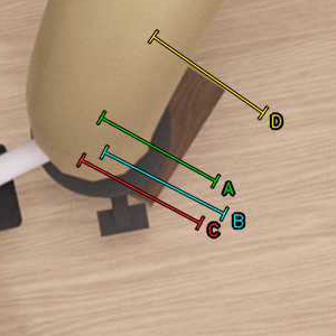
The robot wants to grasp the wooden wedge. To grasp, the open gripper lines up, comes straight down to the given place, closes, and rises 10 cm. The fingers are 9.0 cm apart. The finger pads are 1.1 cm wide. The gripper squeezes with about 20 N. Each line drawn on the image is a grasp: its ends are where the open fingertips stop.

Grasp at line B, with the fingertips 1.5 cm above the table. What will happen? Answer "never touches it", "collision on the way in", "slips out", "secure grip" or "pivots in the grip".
secure grip
